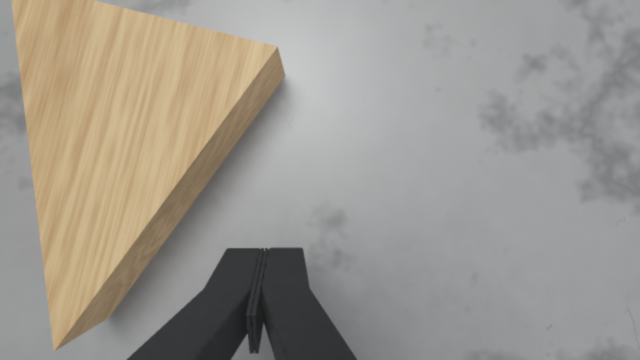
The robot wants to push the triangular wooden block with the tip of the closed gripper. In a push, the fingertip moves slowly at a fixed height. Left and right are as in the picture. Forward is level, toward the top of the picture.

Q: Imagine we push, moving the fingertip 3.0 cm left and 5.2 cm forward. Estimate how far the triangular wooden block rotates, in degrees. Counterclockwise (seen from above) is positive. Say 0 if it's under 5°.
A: 29
